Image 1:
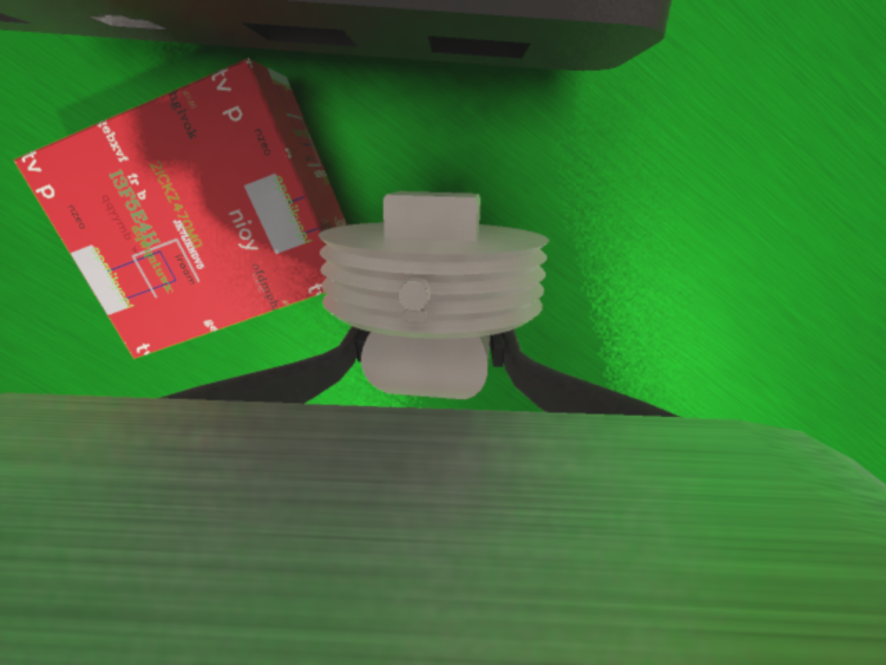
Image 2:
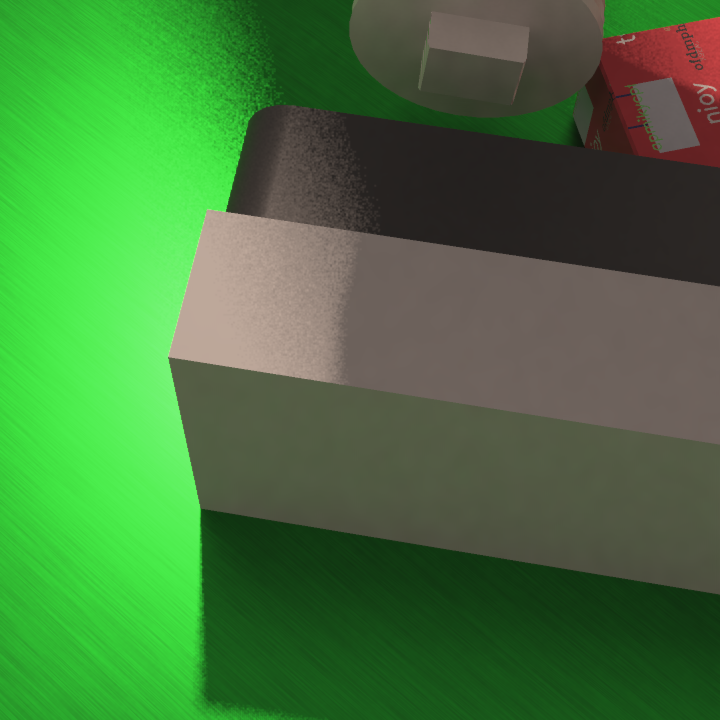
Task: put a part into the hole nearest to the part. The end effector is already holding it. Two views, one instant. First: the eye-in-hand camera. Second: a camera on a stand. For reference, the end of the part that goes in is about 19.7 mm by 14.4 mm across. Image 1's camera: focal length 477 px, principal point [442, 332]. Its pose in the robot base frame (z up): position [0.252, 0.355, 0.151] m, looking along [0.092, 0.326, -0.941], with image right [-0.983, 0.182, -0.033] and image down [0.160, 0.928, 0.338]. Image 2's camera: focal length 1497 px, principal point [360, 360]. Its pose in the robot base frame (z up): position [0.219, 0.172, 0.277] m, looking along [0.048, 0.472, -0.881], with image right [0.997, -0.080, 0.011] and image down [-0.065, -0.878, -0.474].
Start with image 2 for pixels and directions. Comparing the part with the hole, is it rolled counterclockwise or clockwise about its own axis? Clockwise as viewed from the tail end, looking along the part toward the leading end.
Counterclockwise
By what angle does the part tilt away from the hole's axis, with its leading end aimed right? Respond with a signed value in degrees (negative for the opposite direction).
+3
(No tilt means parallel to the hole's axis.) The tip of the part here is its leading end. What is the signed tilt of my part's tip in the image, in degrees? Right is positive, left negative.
3°
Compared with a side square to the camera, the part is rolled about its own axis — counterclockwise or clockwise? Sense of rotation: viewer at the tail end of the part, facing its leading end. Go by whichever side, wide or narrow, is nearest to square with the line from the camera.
Counterclockwise
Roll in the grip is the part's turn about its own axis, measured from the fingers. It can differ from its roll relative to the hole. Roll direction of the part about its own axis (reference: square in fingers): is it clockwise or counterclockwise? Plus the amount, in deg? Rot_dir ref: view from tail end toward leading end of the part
Counterclockwise, 5 degrees
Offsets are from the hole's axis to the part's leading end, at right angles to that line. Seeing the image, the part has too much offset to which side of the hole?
The right
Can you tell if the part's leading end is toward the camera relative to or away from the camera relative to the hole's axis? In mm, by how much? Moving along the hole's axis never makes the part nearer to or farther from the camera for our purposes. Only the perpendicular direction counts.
Toward, 3 mm
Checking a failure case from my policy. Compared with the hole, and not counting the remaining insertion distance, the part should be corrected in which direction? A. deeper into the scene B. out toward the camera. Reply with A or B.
A
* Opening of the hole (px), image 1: [478, 48]
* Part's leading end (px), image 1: [434, 194]
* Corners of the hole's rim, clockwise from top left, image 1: [427, 35], [531, 43], [521, 58], [431, 52]
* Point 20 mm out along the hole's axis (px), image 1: [469, 151]
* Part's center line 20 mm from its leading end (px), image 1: [433, 282]
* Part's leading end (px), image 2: [470, 77]
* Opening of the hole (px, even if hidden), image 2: [413, 200]
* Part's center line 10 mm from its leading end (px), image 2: [475, 38]
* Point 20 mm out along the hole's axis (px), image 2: [428, 118]
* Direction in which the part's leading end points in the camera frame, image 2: [-0.12, 0.87, -0.47]
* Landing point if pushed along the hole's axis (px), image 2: [450, 197]
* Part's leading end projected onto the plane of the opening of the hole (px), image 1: [443, 42]
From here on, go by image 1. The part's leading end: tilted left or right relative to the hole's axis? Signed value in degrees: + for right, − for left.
-3
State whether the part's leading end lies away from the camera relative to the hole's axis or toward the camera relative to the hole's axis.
Toward
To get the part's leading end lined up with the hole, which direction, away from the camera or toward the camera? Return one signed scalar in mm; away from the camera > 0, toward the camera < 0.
+3
